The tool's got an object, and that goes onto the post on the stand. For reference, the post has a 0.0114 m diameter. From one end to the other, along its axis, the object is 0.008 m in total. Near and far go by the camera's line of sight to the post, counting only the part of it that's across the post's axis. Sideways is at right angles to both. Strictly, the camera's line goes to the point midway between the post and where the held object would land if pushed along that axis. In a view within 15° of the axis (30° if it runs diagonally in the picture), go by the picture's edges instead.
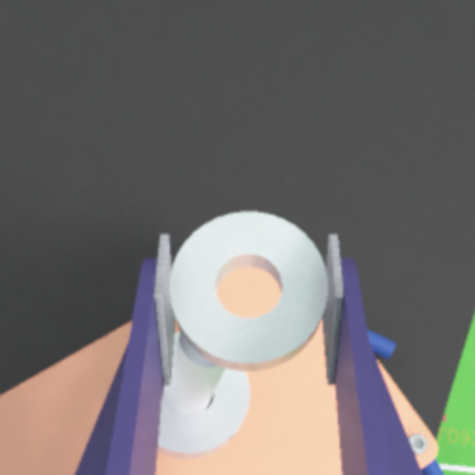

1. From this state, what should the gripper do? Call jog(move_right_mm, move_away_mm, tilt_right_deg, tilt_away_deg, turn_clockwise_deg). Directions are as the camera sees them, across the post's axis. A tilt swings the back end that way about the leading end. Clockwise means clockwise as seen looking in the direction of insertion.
jog(-4.2, -9.1, 7, 8, 0)
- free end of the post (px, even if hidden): (209, 335)
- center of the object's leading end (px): (248, 297)
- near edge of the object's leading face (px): (221, 366)
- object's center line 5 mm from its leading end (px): (248, 289)
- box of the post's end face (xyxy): [190, 318, 227, 353]
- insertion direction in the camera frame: [-0.16, 0.37, 0.92]
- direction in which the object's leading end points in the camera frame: [0.00, 0.30, 0.95]
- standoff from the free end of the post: 4.2 mm
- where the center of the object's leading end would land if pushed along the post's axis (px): (245, 305)
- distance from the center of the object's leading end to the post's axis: 10.0 mm
